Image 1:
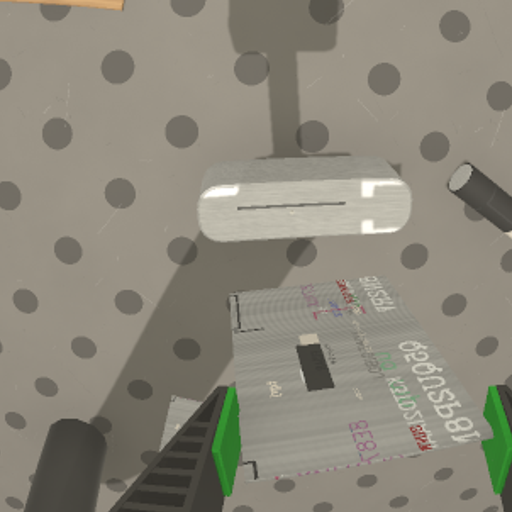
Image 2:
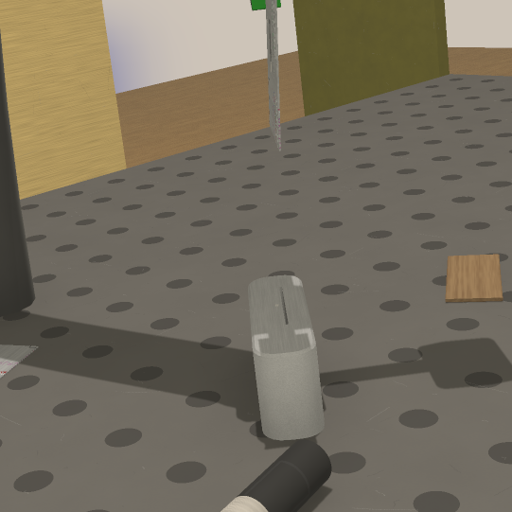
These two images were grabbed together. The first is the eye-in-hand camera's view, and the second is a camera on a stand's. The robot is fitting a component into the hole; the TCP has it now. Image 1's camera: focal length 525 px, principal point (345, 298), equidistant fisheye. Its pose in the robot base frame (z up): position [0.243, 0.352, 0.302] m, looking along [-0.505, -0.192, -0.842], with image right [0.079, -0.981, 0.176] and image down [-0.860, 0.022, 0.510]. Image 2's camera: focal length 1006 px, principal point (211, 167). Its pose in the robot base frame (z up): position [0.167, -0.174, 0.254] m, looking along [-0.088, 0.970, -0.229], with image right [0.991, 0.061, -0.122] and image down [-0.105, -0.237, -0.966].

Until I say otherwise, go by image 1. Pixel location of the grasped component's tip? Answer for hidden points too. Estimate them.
(308, 285)

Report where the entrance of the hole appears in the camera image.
(291, 205)

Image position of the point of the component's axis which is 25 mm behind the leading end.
(322, 320)

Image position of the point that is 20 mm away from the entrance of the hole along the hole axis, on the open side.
(295, 220)

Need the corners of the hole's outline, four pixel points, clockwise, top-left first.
(238, 207), (344, 201), (344, 204), (238, 209)

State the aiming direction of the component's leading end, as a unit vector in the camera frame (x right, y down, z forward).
[-0.22, -0.44, 0.87]

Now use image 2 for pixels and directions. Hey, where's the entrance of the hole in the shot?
(283, 304)

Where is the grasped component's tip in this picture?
(275, 137)

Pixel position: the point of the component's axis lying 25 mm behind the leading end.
(273, 89)

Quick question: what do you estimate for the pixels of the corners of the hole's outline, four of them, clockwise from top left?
(279, 287), (282, 287), (288, 323), (285, 323)

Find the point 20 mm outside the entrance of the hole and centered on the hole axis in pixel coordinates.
(279, 269)

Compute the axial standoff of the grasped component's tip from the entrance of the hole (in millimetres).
90.0

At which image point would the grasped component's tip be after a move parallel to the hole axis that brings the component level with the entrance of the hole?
(293, 302)

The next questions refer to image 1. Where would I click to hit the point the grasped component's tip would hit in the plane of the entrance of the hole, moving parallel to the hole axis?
(287, 195)

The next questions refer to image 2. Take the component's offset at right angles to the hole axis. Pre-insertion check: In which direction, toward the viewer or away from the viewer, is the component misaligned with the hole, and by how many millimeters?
Away from the viewer, 2.0 mm

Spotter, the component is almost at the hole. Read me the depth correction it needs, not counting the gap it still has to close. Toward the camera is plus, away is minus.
+2.0 mm

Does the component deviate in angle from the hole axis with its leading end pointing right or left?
Left

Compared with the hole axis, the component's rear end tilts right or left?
Right

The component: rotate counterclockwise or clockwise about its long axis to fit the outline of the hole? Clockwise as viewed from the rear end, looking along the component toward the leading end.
Clockwise

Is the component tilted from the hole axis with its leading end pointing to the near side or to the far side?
Far side

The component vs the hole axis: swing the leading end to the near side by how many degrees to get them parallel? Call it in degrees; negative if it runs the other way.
2

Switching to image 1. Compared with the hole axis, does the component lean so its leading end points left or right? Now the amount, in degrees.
3 degrees left

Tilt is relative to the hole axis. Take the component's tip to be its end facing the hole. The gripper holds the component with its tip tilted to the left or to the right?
The tip is tilted to the left.
